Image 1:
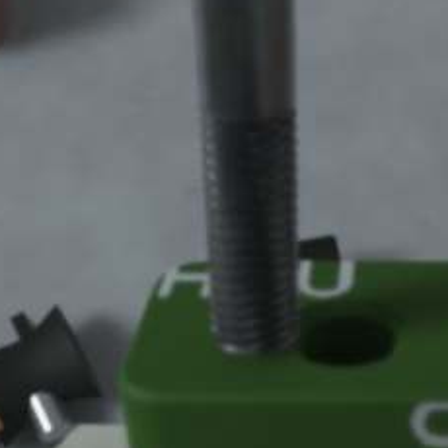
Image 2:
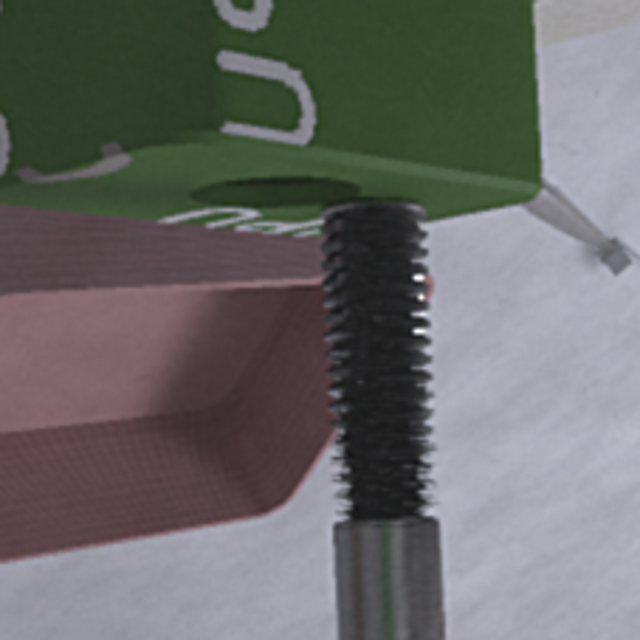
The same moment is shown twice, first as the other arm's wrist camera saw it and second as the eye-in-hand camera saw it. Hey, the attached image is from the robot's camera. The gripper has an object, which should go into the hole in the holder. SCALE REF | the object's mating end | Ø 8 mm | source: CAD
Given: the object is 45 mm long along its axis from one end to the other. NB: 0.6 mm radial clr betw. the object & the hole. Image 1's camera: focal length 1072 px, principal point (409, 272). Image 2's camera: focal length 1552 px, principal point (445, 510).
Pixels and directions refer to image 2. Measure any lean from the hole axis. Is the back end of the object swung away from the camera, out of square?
No
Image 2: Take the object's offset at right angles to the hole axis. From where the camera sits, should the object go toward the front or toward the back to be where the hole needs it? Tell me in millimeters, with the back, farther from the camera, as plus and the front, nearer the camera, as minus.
-4.9 mm
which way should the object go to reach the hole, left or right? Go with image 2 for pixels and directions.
left
